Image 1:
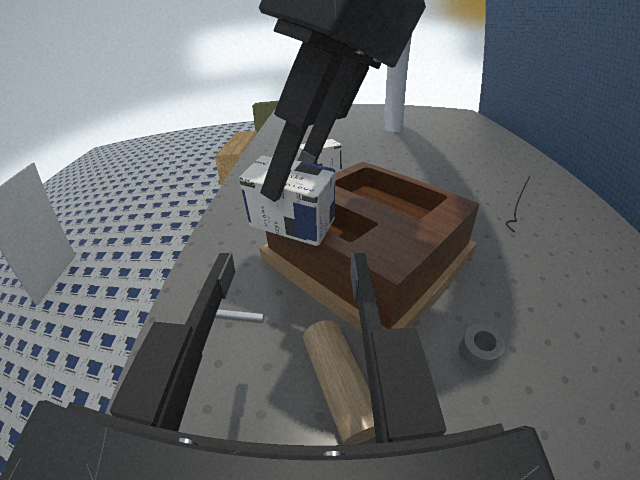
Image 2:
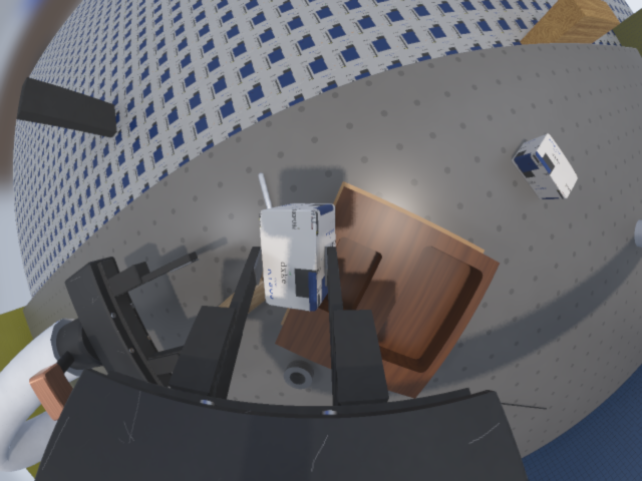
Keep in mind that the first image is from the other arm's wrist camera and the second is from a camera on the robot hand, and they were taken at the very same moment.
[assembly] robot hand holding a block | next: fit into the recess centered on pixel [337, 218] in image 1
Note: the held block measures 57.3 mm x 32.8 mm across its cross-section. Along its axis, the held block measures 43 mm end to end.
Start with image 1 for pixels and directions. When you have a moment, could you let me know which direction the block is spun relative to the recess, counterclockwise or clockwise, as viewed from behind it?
Counterclockwise
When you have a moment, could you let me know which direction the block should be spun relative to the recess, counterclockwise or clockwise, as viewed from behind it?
Clockwise
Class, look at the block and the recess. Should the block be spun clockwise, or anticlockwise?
clockwise
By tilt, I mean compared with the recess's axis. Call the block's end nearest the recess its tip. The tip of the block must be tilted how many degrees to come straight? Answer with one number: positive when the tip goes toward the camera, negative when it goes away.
+10°
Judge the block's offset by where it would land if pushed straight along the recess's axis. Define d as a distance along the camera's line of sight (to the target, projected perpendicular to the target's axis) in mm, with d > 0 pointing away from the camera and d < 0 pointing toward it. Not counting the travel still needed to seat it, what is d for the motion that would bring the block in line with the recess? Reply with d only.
9.5
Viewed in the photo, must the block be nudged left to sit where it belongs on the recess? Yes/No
No
